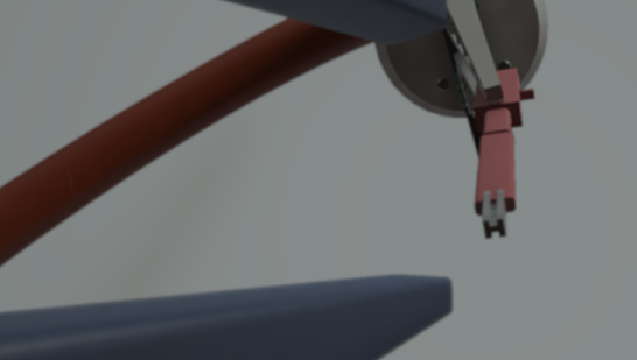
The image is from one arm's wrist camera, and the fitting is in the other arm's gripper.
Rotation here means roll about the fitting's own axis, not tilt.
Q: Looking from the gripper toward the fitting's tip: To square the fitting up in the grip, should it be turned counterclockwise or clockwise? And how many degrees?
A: clockwise, 5 degrees
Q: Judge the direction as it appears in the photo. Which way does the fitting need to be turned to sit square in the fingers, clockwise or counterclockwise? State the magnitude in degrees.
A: counterclockwise, 5 degrees
